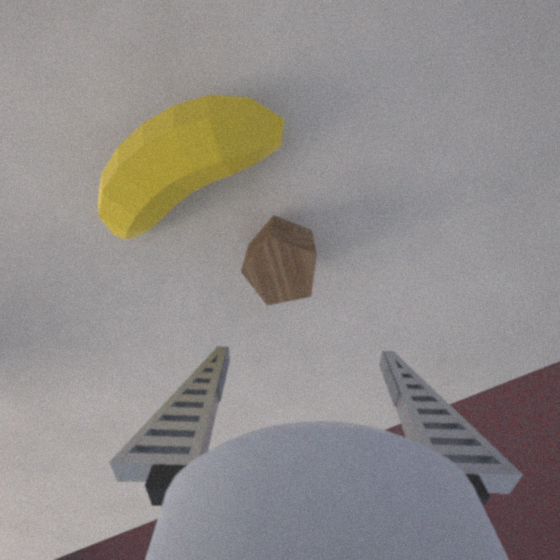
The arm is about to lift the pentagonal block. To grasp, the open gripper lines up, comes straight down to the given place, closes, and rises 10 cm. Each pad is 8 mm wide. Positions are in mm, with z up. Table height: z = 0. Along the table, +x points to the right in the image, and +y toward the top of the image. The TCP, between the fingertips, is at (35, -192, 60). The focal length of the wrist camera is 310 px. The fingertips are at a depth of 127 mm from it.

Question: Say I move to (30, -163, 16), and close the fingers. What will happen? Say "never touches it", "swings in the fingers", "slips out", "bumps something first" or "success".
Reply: success
